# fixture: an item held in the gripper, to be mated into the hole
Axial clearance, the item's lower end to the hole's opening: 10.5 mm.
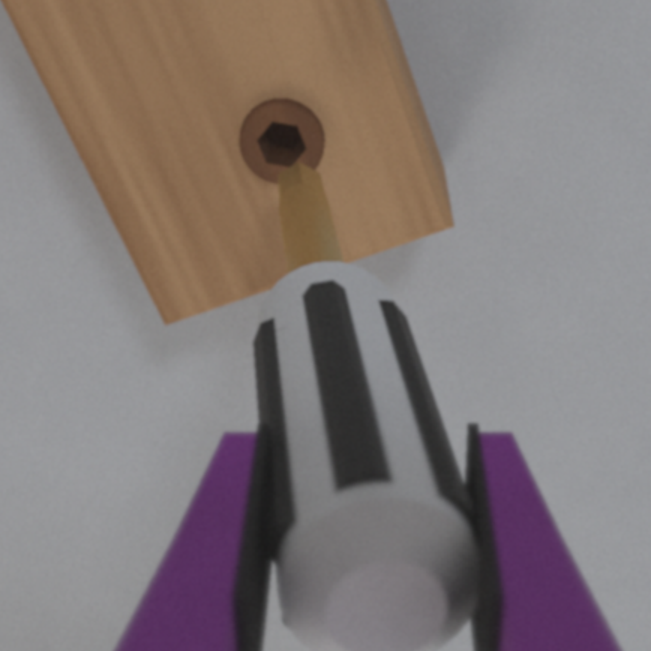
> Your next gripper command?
Tilt the item's rear end 5 degrees left and 4 degrees away from the camera, pivoting on its tip. Turn it 20 degrees counterclockwise, as seen from its rear end. Shift the item 3.0 mm left and 1.5 mm towards the camera. Then slide it straight in.
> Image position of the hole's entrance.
(281, 144)
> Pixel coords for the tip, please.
(299, 184)
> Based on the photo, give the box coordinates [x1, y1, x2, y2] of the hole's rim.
[257, 121, 305, 166]
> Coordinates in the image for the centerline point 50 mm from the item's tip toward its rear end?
(329, 335)
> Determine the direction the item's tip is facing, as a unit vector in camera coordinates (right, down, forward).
[-0.11, -0.48, 0.87]
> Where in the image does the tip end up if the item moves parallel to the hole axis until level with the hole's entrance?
(301, 157)
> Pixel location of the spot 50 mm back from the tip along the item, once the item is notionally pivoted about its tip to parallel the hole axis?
(280, 365)
